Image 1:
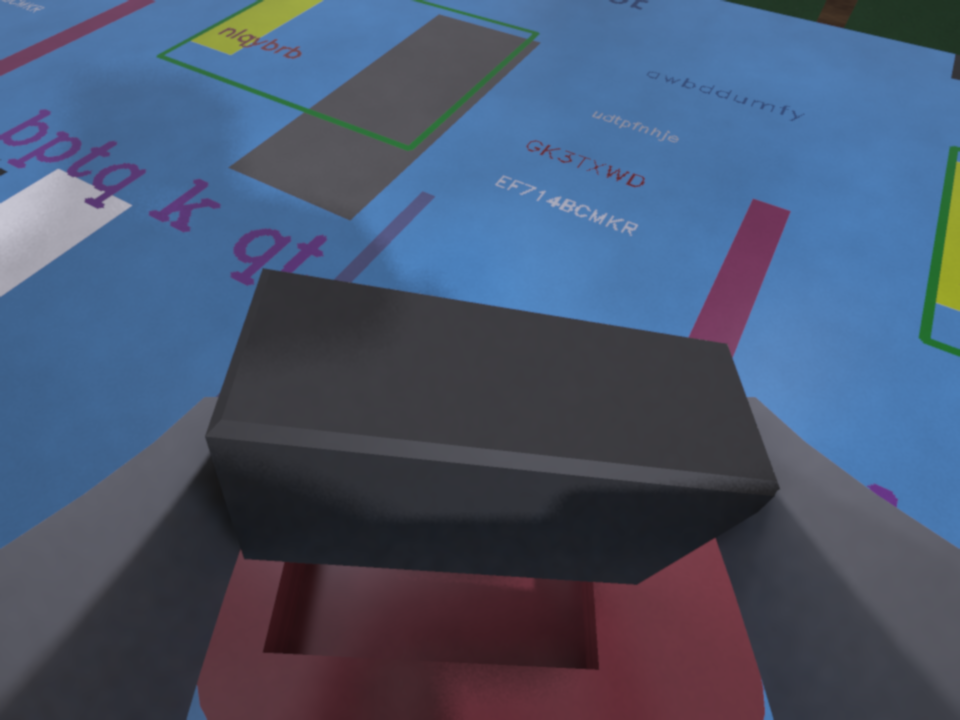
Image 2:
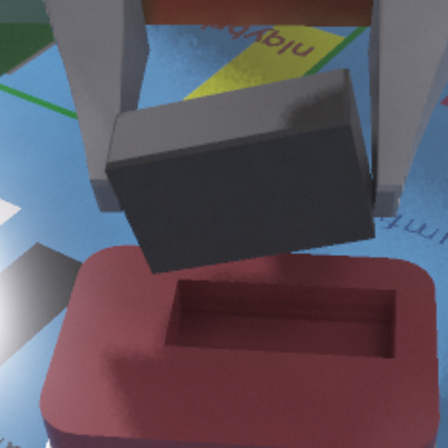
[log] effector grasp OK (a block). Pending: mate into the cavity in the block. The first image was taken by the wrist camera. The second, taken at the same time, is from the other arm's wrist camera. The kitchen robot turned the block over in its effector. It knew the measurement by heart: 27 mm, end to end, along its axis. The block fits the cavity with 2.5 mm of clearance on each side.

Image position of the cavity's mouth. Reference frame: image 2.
(282, 317)

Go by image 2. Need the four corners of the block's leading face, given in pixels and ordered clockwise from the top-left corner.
(165, 225), (369, 189), (371, 239), (158, 273)

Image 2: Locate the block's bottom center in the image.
(263, 231)

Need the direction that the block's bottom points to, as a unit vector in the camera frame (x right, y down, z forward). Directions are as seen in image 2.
[0.25, 0.60, 0.76]

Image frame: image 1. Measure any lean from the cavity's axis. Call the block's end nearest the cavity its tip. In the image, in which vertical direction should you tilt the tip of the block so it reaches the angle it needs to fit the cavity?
Up

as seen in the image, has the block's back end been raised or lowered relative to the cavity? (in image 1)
it's been raised.

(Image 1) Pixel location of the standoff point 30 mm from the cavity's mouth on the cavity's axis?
(417, 518)

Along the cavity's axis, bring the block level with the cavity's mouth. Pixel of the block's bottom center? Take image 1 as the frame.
(460, 563)

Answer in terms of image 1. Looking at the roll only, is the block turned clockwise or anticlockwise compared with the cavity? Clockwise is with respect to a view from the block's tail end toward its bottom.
Anticlockwise

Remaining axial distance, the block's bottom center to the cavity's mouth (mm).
25.2 mm

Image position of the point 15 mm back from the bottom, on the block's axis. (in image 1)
(485, 445)

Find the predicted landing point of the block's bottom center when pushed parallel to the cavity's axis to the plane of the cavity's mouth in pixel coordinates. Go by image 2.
(264, 326)

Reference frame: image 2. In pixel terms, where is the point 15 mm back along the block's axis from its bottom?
(243, 169)

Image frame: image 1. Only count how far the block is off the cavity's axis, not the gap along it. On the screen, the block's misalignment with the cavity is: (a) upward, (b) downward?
(a) upward

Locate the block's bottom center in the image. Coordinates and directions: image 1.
(454, 506)

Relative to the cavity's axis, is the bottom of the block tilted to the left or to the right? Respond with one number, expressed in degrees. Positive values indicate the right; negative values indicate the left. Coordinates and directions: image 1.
-14

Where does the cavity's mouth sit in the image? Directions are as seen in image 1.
(436, 584)

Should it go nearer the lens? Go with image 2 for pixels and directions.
No
